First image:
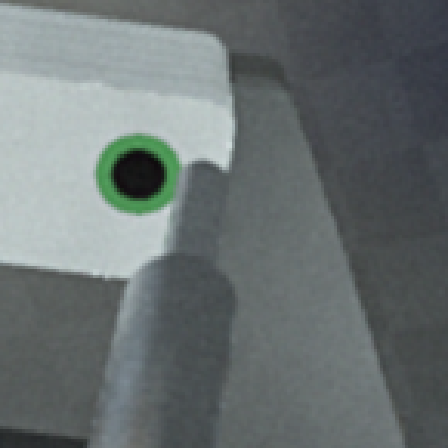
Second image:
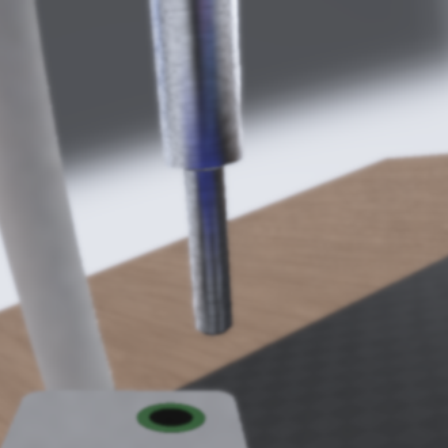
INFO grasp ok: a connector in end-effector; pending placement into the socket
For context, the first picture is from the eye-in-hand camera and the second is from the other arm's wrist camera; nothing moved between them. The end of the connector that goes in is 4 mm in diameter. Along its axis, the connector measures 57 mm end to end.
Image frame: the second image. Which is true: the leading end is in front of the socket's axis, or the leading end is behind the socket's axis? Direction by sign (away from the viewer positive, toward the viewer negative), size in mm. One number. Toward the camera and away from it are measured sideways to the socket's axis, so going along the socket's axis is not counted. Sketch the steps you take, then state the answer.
The second image: leading end at (214, 330), socket at (171, 417)
The first image: leading end at (203, 178), socket at (138, 174)
Let g be the gap along the axis, d the offset away from the second image's camera, and s the offset to the right in the second image
s ≈ 4.4 mm
In the second image it looks 9.2 mm out along the axis: 0.9 g + 0.43 d - 0.01 s = 9.2
In the first image it looks 0.1 mm out along the axis: 0.37 g - 0.92 d + 0.15 s = 0.1
Solving: g = 8.4 mm, d = 4.0 mm
So: 4.0

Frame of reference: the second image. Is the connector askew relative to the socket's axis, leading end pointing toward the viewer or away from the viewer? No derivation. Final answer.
away

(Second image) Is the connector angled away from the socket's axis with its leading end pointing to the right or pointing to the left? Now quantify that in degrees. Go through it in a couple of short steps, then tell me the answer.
Leading end at (214, 330)
30 mm back along its center line: (194, 24)
If it were straight, that would be at (222, 24)
The difference has a component of 28.8 px to the left
At about 11.02 px/mm, that's 28.8 / 11.02 = 2.6 mm
Its back end leans asin(2.6 / 30) = 5° that way, so its leading end points to the right
So: right, 5°
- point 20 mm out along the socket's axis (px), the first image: (135, 279)
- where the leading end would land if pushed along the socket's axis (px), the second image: (212, 402)
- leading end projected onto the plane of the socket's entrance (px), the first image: (201, 140)

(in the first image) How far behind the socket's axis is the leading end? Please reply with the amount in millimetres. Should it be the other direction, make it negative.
-2.9

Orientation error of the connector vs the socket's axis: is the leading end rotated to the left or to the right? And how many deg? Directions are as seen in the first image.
right, 6°

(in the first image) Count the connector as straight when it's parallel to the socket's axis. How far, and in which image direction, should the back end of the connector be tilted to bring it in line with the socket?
6° to the right
